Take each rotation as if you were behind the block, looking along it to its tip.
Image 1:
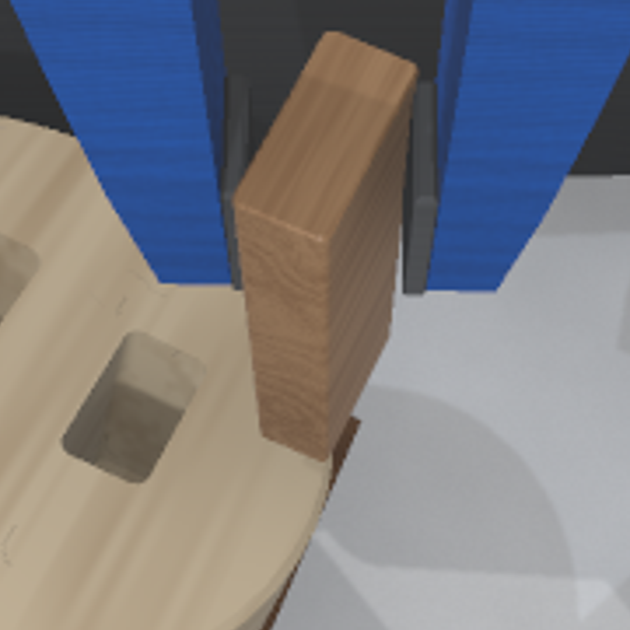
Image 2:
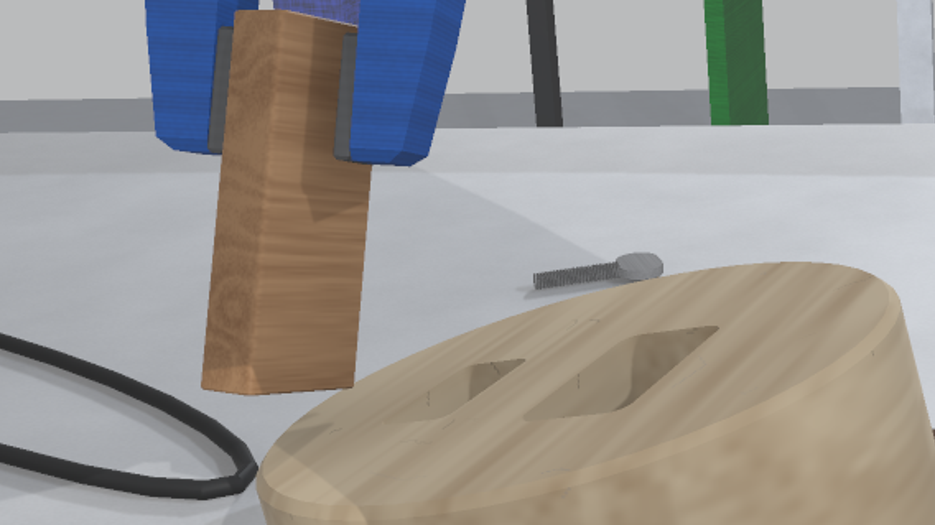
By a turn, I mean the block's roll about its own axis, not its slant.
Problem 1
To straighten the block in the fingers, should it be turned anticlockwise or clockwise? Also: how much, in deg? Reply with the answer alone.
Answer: 24° anticlockwise
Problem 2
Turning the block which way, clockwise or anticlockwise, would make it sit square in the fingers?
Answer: anticlockwise
